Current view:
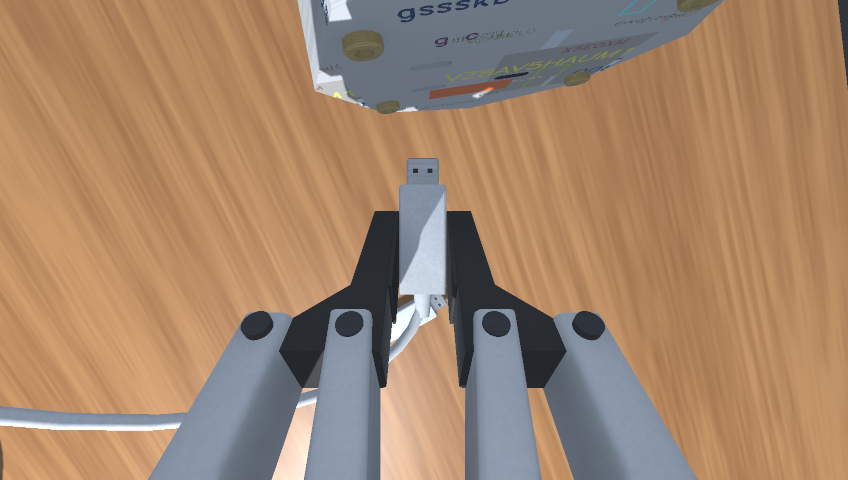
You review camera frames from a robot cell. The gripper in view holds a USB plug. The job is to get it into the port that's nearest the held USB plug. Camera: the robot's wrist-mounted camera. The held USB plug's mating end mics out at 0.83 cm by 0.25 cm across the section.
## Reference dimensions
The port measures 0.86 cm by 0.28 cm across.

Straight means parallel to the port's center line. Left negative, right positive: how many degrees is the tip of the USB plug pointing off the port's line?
8°
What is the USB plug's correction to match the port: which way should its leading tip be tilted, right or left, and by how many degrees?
Left, 8 degrees
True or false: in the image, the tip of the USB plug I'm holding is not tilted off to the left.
True
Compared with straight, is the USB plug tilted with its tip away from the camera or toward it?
It's tilted with its tip away from the camera.
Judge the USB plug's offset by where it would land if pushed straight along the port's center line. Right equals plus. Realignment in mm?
3.9 mm
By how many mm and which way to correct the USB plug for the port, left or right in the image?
3.9 mm right
